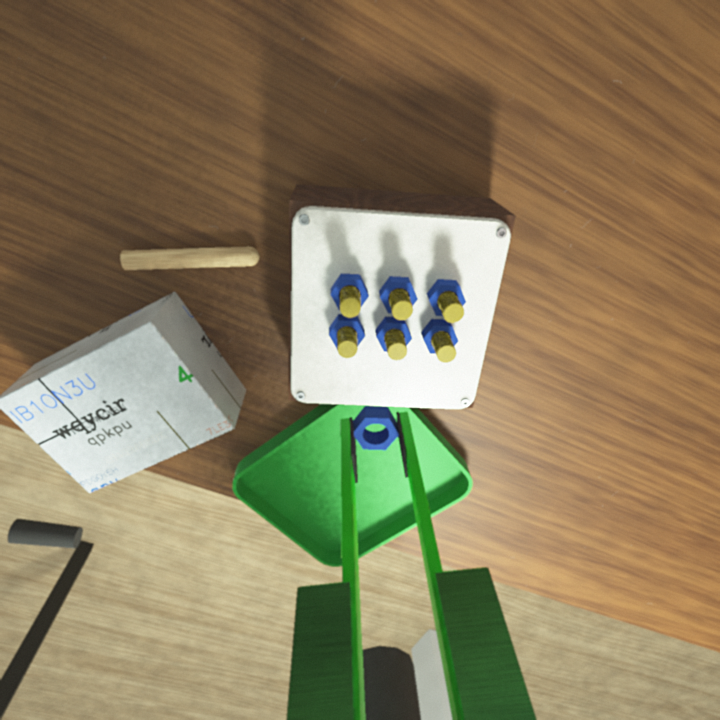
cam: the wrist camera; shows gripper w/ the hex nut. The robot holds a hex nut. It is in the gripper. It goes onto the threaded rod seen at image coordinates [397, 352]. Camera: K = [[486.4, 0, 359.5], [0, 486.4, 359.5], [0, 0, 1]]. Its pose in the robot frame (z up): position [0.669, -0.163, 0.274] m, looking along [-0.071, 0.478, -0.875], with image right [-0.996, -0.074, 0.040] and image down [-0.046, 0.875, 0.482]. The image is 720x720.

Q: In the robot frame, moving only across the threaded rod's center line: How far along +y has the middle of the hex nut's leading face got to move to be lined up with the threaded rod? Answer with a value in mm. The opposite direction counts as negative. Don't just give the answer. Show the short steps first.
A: Move right ≈ 14.8 mm, along [-0.97, -0.24, 0.00]
Move to the far side ≈ -8.8 mm, along [-0.24, 0.97, 0.00]
y: 14.8 × -0.24 + -8.8 × 0.97 = -12.1 mm
Answer: -12.1
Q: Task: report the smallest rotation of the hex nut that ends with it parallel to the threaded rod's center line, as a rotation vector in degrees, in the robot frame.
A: [2, -1, 0]
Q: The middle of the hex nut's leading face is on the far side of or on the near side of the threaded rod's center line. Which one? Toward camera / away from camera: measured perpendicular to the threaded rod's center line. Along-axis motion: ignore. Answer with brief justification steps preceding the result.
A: Leading end at (375, 421), threaded rod at (397, 352)
Gap along the axis ≈ 39.2 mm
Pushed straight on, it lands at (369, 373)
Its miss has a component of 16.1 px to the far side
Scale that way ≈ 1.82 px/mm
Offset = 16.1 / 1.82 = 8.8 mm
Answer: far side
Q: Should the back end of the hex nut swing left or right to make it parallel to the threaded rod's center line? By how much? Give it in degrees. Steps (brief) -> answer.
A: Leading end at (375, 421)
10 mm back along its center line: (376, 436)
If it were straight, that would be at (376, 436)
The difference has a component of 0.8 px left
At about 2.54 px/mm, that's 0.8 / 2.54 = 0.3 mm
Its back end leans asin(0.3 / 10) = 2° that way, so its leading end points right
Answer: right, 2°
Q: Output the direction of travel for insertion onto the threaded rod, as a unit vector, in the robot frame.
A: [0.00, 0.00, -1.00]
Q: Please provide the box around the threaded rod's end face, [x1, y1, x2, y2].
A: [387, 343, 407, 361]
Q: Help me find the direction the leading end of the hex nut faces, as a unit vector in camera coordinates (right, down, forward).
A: [-0.01, -0.50, 0.86]
